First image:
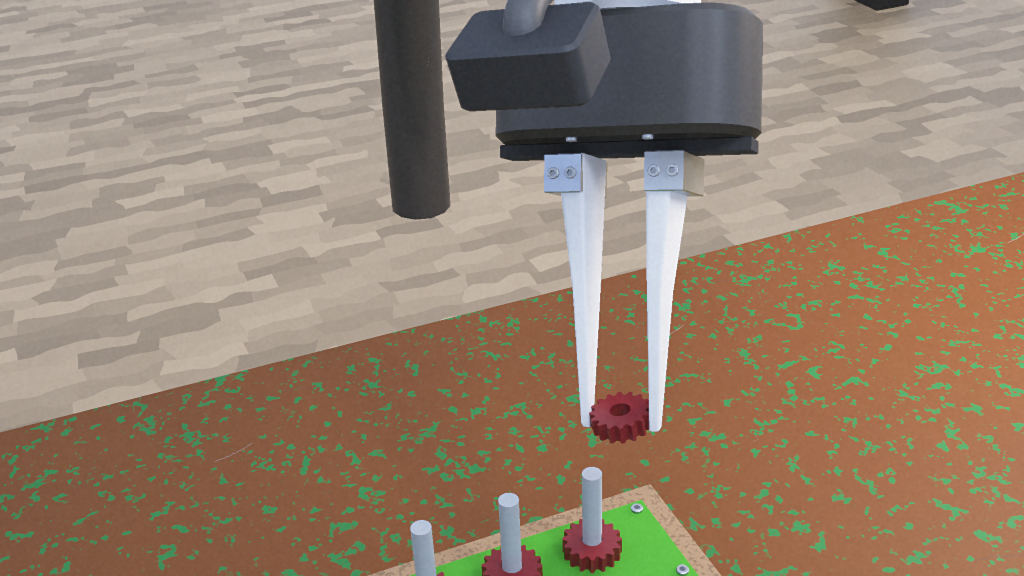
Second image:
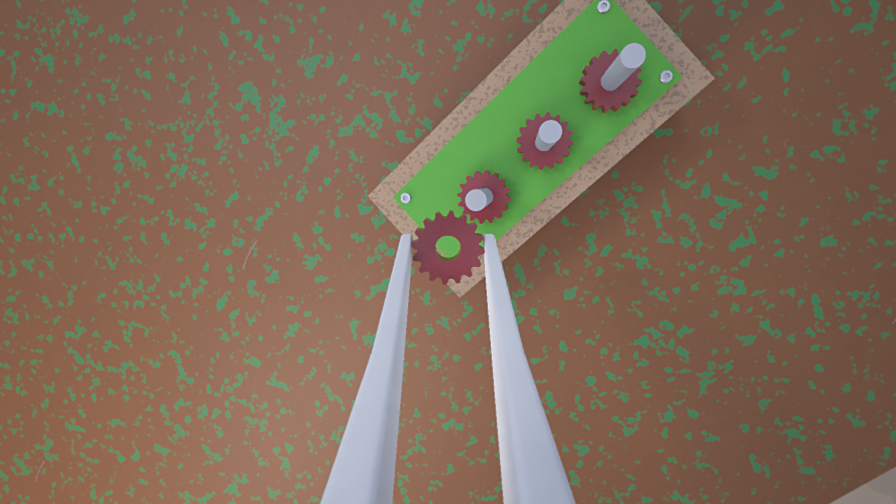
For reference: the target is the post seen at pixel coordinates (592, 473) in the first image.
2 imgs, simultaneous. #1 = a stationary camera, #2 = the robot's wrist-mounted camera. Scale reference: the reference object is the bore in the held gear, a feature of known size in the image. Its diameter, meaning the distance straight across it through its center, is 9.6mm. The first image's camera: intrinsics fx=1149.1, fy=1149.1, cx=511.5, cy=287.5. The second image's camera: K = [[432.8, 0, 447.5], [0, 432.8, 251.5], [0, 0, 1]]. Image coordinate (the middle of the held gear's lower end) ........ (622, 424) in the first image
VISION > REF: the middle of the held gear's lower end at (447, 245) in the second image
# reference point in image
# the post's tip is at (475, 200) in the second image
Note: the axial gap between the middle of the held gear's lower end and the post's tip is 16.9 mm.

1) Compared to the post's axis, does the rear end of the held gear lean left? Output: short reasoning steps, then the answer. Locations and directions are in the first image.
Leading end at (622, 424)
10 mm back along its center line: (619, 406)
If it were straight, that would be at (622, 407)
The difference has a component of 3.5 px left
At about 2.28 px/mm, that's 3.5 / 2.28 = 1.5 mm
Its rear end leans asin(1.5 / 10) = 9° that way, so its leading end points right
Answer: Yes
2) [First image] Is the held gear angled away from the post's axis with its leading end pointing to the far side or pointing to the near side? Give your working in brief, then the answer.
Leading end at (622, 424)
10 mm back along its center line: (619, 406)
If it were straight, that would be at (622, 407)
The difference has a component of 0.6 px to the far side
At about 1.41 px/mm, that's 0.6 / 1.41 = 0.4 mm
Its rear end leans asin(0.4 / 10) = 2° that way, so its leading end points to the near side
Answer: Near side
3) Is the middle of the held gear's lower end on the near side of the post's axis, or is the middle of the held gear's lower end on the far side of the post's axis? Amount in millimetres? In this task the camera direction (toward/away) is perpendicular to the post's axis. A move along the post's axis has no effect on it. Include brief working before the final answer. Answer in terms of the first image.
Leading end at (622, 424), post at (592, 473)
Gap along the axis ≈ 16.9 mm
Pushed straight on, it lands at (622, 453)
Its miss has a component of 20.4 px to the far side
Scale that way ≈ 1.48 px/mm
Offset = 20.4 / 1.48 = 13.8 mm
Answer: Far side, 13.8 mm
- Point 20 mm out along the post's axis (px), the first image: (591, 438)
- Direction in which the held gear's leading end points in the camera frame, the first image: [0.19, 0.86, 0.48]
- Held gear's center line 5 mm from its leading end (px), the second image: (447, 247)
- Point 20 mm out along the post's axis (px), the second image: (470, 202)
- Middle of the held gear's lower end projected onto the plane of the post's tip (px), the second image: (454, 239)
